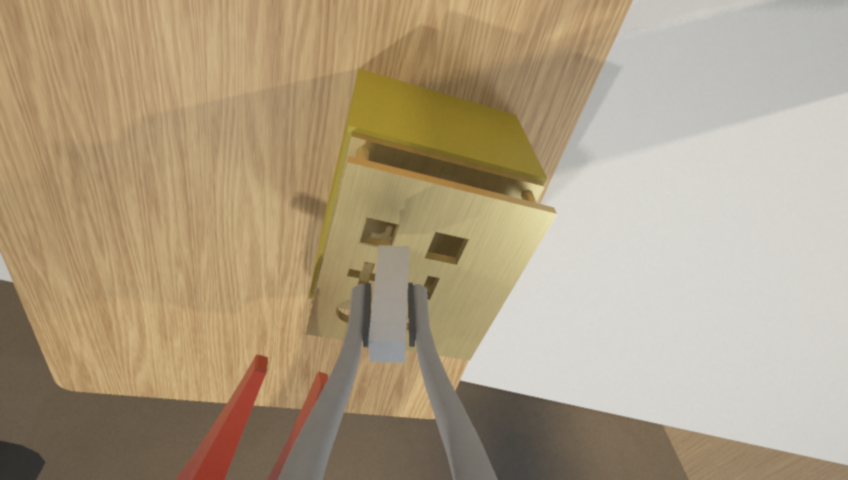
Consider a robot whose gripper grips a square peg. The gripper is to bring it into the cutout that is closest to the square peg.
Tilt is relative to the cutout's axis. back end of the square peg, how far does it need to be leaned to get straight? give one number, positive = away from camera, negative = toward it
-5°

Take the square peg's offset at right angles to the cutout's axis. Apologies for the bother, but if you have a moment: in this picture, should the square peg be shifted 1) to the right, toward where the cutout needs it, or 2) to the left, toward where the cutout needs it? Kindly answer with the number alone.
2

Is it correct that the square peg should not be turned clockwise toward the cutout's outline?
No

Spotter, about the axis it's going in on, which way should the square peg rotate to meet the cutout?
Clockwise

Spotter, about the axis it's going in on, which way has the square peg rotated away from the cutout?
Counterclockwise

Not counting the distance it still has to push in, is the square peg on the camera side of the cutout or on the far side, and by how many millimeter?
On the camera side, 1.5 mm.

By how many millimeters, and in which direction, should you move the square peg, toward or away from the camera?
1.5 mm away from the camera

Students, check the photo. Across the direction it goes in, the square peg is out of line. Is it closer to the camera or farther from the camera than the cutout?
Closer

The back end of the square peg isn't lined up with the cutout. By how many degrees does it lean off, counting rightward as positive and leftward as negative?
-3°

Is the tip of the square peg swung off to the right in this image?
Yes.

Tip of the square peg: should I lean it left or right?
Left.
